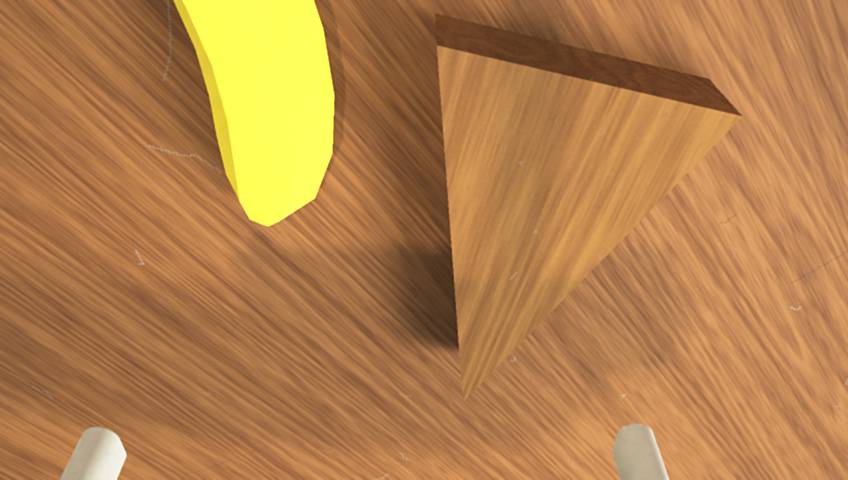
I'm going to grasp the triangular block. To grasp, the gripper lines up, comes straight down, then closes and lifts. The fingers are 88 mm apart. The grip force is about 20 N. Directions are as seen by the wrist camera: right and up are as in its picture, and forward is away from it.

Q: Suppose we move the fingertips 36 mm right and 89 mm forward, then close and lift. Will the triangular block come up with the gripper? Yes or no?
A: Yes
